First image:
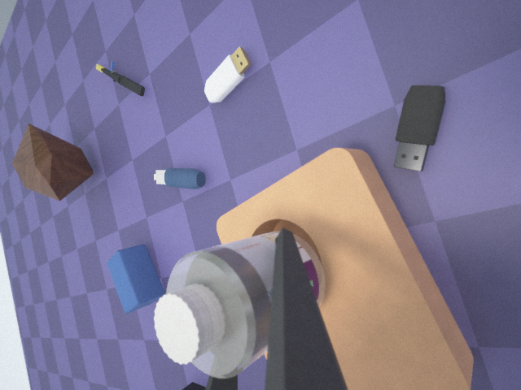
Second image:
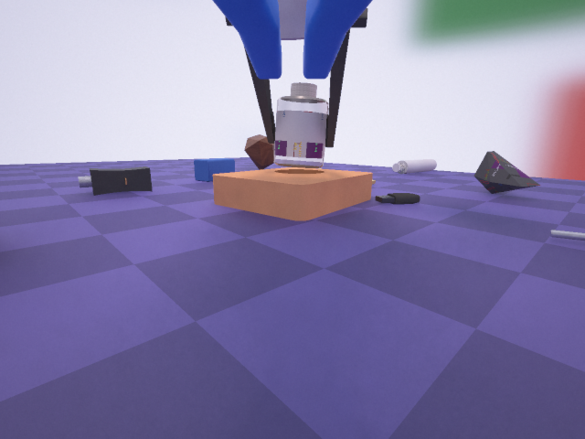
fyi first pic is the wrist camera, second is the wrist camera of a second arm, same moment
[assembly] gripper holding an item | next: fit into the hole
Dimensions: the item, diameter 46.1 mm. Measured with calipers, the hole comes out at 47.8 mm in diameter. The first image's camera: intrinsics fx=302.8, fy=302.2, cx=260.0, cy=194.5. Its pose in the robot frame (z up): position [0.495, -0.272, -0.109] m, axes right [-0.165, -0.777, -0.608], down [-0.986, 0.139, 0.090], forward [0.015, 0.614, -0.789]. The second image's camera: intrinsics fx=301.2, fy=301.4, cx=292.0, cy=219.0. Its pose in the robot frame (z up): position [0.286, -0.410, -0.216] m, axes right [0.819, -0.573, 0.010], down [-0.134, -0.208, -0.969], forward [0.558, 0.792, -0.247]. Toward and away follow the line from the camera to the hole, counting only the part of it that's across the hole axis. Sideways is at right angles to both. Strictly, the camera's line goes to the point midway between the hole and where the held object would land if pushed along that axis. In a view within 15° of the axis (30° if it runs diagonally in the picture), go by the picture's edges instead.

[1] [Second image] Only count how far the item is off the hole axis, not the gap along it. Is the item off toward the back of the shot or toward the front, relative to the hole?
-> Toward the front

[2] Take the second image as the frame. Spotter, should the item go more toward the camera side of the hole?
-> No

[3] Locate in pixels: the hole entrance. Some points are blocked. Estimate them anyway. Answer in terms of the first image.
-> [281, 262]

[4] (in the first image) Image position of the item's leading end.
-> [285, 274]

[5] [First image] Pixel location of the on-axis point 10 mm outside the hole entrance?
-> [271, 267]

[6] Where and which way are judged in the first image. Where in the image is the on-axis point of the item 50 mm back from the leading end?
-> [217, 308]

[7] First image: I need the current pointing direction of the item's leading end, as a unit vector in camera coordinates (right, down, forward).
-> [0.59, -0.04, 0.81]

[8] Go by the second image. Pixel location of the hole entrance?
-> [299, 171]

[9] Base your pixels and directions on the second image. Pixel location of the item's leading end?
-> [298, 165]

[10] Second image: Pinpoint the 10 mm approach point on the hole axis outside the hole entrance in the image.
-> [299, 160]

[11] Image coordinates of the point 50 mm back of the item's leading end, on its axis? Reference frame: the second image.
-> [302, 109]

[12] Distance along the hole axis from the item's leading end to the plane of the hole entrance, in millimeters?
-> 6 mm

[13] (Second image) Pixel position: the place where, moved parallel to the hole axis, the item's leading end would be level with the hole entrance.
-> [298, 172]

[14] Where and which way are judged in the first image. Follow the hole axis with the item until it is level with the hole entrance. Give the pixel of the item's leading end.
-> [291, 271]

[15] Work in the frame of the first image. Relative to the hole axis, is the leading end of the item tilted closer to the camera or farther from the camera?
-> Farther
